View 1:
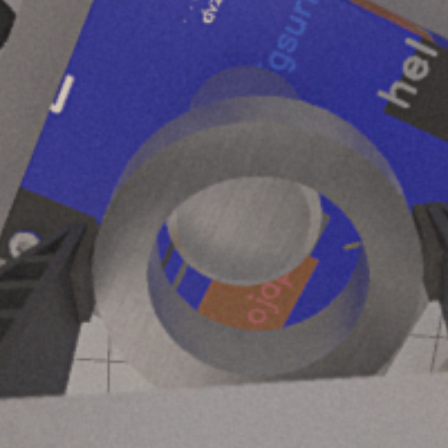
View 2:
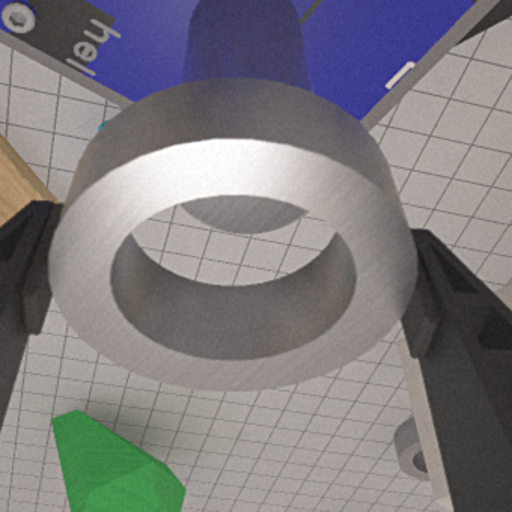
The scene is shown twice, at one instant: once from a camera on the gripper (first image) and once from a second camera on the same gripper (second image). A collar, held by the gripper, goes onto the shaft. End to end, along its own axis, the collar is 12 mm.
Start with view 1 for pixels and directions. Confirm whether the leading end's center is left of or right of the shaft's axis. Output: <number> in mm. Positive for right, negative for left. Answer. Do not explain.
2.1
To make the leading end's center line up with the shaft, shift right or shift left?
Left
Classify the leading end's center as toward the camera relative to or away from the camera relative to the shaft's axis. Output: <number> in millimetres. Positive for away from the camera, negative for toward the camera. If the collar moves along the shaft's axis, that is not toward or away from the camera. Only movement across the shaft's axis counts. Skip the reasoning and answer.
0.3
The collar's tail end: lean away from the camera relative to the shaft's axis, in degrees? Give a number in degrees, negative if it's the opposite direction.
0
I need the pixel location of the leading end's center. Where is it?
[259, 241]
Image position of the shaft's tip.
[243, 221]
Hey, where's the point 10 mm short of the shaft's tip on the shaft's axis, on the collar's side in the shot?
[242, 251]
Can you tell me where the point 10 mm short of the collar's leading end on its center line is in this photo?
[258, 274]
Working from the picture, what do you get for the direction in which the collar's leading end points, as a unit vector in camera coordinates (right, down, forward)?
[-0.03, -0.39, 0.92]
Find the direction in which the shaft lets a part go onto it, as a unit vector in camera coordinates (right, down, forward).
[-0.03, -0.40, 0.92]
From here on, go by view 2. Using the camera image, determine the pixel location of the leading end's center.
[233, 213]
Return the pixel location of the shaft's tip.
[248, 184]
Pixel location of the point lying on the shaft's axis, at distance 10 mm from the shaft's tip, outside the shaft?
[250, 238]
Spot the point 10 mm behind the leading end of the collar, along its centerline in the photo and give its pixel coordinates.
[233, 275]
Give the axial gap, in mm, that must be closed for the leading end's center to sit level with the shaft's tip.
6.3 mm
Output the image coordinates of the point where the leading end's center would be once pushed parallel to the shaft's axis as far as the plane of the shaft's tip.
[233, 180]
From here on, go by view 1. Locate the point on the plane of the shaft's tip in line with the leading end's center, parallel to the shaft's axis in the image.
[258, 223]
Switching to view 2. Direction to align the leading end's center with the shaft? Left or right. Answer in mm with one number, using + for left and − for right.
-2.0
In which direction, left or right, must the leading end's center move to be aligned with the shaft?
Right
